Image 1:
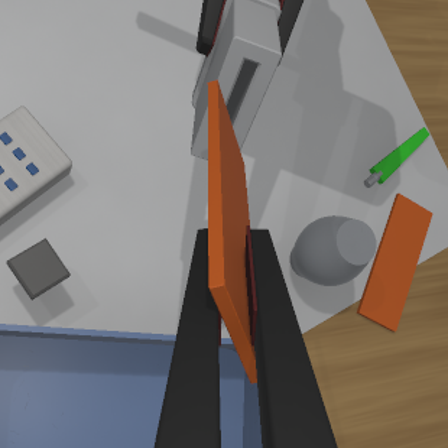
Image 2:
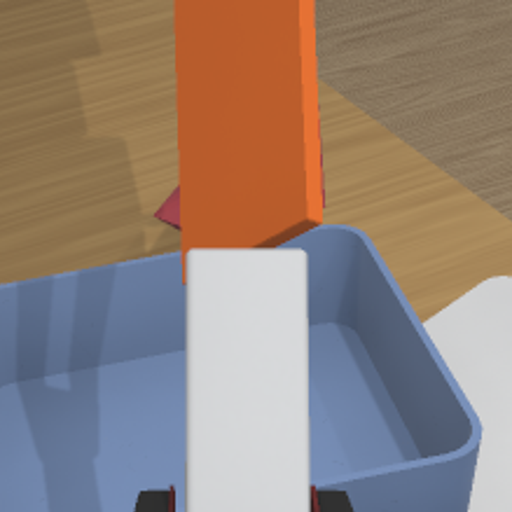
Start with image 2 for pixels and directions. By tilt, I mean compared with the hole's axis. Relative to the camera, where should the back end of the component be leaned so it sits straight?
Away from the camera
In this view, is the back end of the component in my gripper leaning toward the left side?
Yes
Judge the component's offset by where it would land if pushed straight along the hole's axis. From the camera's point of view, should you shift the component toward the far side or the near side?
The near side
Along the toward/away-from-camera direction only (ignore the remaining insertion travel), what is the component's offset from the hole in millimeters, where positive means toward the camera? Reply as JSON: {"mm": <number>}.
{"mm": -1.7}
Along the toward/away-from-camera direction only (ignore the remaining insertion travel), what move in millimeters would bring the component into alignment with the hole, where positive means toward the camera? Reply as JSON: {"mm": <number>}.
{"mm": 1.7}
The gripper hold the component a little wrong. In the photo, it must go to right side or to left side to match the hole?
Left side
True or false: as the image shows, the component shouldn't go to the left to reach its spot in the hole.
False
